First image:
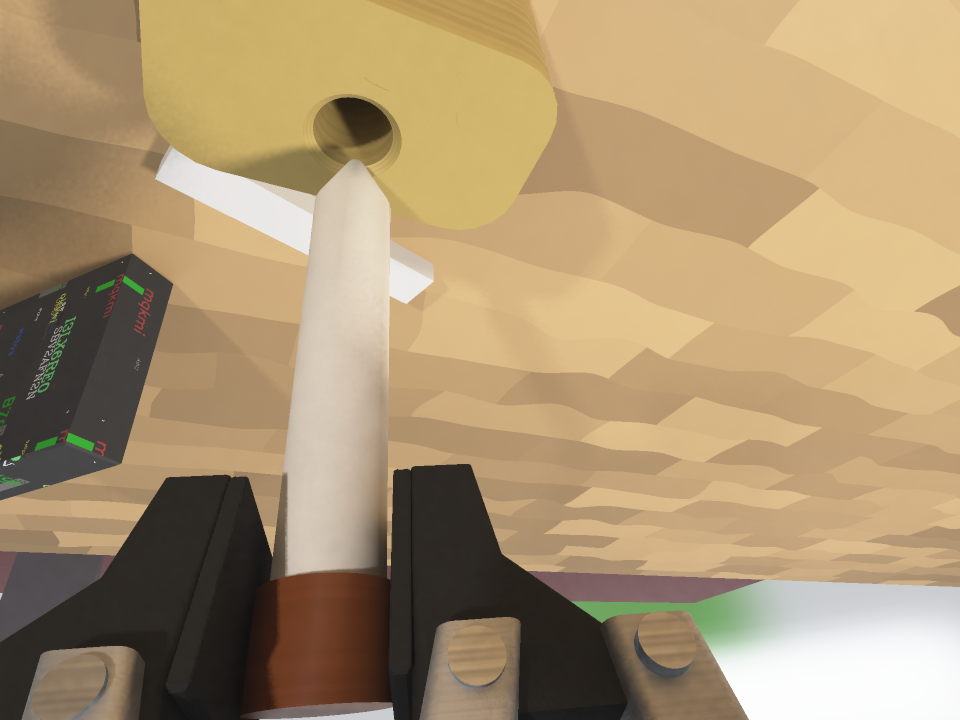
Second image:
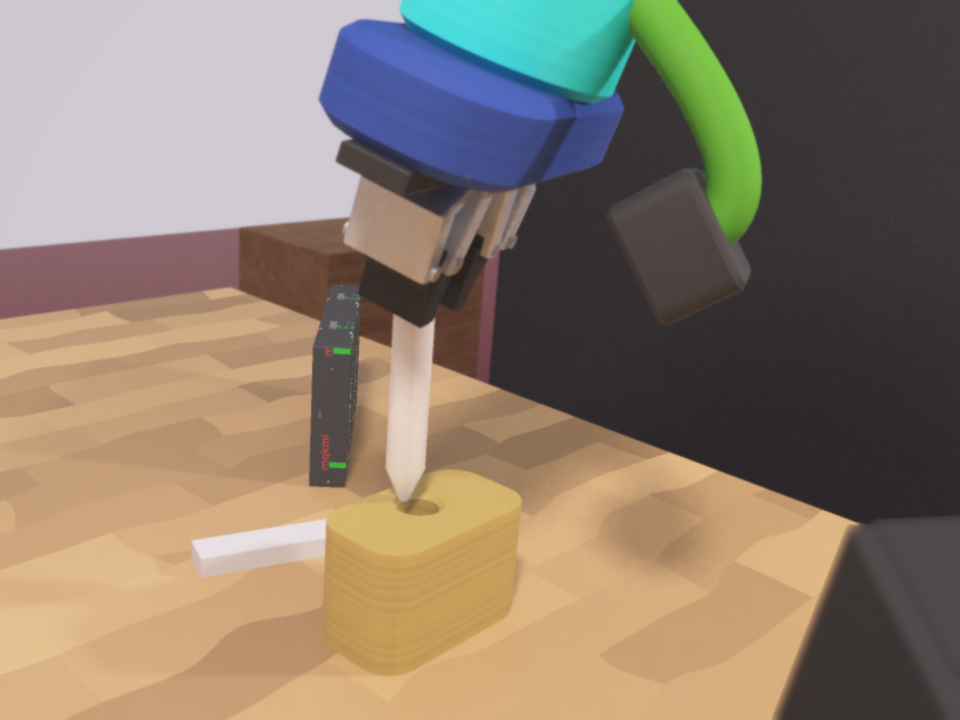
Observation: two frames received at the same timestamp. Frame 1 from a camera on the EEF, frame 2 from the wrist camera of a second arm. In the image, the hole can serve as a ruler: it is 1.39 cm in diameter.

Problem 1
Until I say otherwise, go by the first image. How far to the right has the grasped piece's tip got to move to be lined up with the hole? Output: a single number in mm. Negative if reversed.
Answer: -1
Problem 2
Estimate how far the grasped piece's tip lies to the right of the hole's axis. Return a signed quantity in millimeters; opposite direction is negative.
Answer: 1
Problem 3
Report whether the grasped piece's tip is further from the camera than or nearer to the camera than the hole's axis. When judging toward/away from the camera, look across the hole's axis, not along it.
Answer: Further
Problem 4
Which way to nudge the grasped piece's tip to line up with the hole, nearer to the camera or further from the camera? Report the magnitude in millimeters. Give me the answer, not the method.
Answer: 6 mm nearer
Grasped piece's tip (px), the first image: (355, 166)
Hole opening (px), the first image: (353, 139)
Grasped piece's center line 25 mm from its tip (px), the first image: (349, 267)
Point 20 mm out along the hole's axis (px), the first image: (347, 217)
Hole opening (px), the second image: (418, 504)
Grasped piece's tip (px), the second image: (403, 499)
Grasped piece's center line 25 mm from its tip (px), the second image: (407, 428)
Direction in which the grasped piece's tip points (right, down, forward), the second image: [-0.08, 0.95, 0.30]
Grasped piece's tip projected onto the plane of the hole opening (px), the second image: (403, 499)
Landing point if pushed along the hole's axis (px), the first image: (355, 166)
